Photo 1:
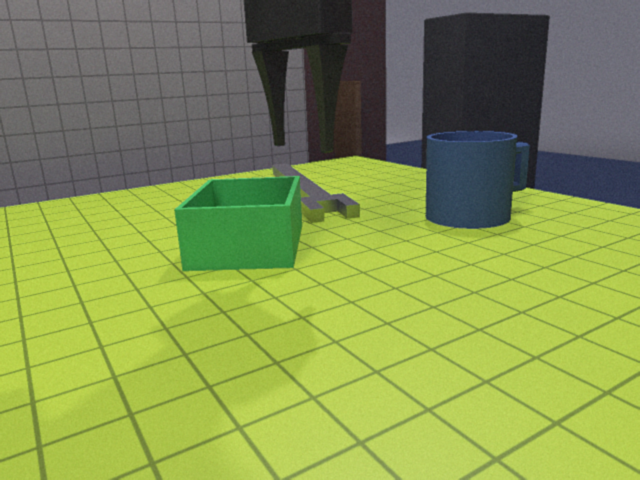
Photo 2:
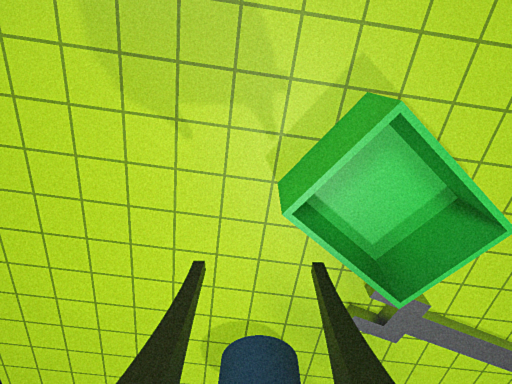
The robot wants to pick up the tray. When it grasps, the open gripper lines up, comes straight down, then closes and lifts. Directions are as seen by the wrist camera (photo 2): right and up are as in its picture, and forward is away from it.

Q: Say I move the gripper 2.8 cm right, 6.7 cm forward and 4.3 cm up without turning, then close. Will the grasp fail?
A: No.
